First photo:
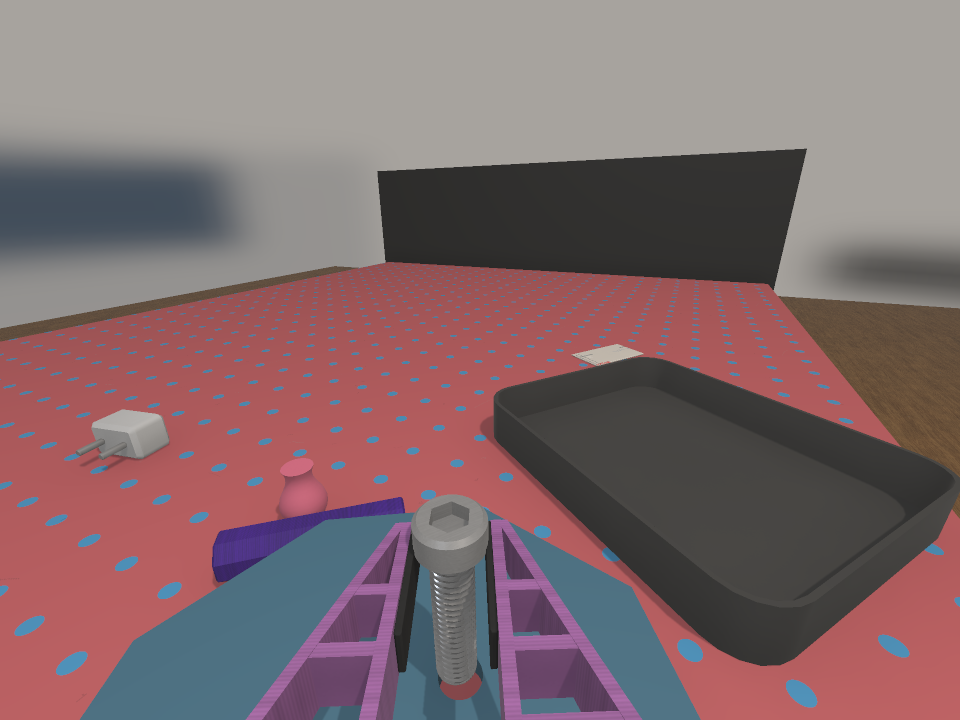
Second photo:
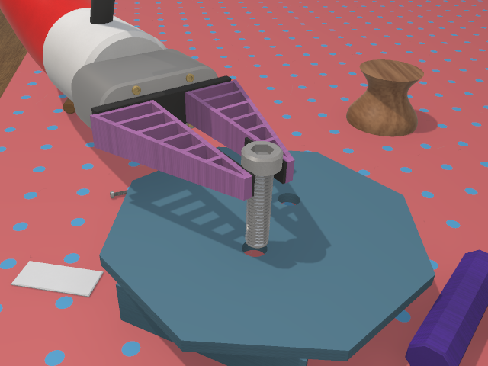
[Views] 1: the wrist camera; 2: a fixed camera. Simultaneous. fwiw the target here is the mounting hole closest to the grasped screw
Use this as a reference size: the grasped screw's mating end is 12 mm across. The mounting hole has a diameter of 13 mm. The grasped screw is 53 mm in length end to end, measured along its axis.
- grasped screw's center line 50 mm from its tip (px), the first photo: (450,524)
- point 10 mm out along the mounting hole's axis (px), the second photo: (255,232)
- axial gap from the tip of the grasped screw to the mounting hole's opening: 4.4 mm
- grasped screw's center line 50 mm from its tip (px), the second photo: (262,154)
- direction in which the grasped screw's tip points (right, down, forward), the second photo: [-0.03, 0.84, 0.54]
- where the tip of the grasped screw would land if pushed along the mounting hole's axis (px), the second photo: (256,247)
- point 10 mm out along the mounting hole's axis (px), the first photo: (459,651)
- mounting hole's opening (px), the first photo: (460,675)
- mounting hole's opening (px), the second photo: (254,248)
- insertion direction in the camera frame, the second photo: [-0.03, 0.84, 0.54]
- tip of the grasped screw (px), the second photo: (256,241)
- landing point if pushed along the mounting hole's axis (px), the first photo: (457,674)

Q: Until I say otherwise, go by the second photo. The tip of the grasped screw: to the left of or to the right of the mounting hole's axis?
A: right

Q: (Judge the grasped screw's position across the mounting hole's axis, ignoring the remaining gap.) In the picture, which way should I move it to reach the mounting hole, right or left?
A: left
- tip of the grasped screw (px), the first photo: (456,664)
